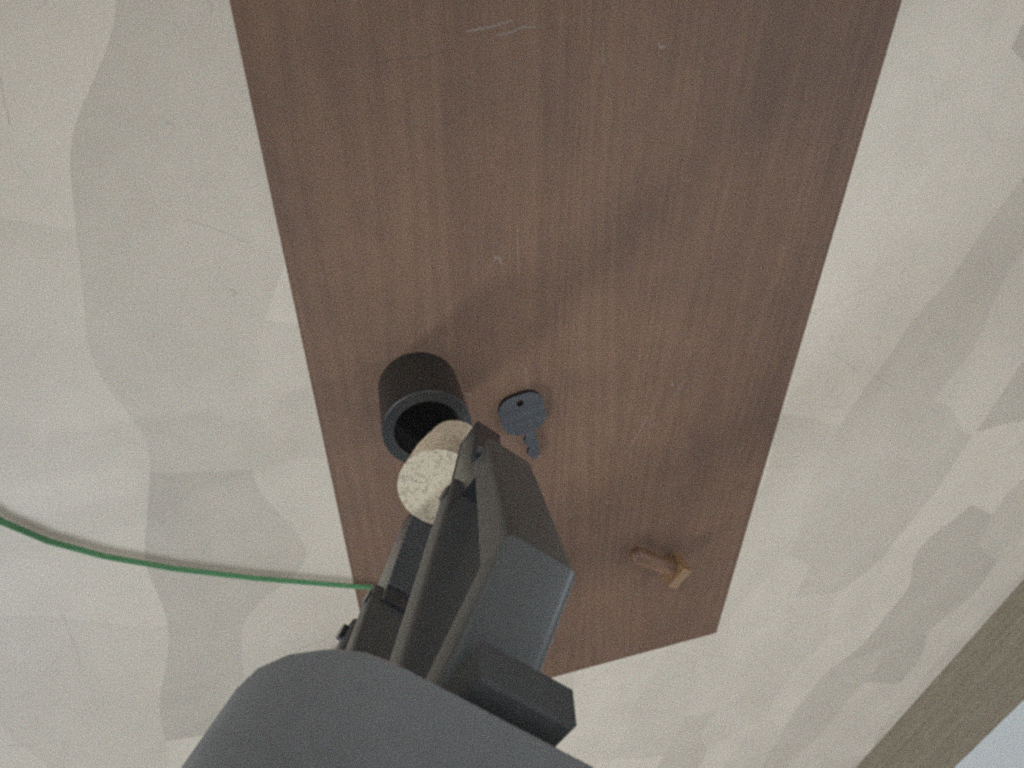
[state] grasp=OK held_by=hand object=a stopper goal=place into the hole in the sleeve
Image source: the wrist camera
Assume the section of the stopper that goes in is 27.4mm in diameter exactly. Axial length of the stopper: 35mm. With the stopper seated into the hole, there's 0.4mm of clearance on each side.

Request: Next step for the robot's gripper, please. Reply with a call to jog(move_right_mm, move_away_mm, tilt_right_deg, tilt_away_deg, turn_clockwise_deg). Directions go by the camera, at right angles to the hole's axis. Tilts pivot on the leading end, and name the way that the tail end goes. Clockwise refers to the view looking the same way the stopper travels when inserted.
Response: jog(-9.3, -2.0, 15, 15, 0)
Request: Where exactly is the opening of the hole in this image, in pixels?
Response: (427, 430)
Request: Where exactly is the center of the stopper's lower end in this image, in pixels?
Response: (455, 445)
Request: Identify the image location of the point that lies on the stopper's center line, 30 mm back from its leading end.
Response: (442, 480)
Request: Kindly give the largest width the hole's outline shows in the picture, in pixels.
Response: 68 px
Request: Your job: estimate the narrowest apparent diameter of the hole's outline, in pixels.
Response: 55 px
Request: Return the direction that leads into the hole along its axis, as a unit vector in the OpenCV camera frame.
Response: [-0.27, -0.47, 0.84]
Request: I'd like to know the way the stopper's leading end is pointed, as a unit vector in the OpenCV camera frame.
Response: [0.04, -0.29, 0.95]
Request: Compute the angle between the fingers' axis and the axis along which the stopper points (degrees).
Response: 2°
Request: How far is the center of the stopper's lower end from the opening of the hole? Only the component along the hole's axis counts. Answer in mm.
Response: 13.2 mm
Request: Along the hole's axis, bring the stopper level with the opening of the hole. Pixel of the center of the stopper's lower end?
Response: (450, 428)
